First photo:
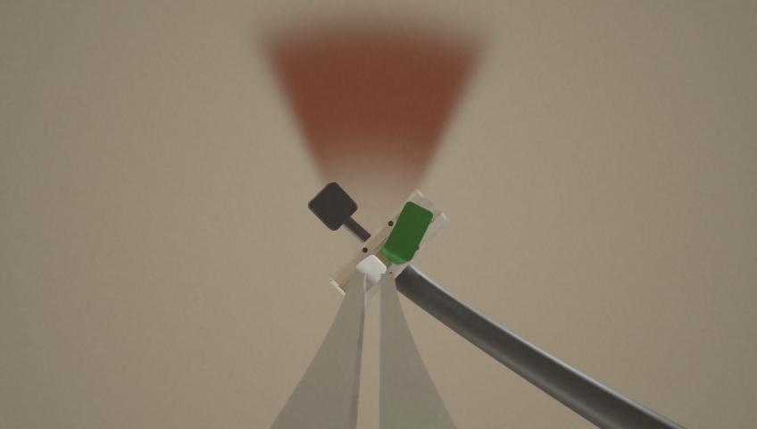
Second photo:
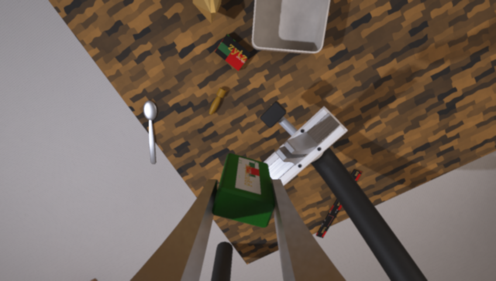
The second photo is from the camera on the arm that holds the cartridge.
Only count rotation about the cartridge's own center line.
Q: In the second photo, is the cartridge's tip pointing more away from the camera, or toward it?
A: Away

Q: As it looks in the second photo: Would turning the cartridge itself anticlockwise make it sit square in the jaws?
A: Yes
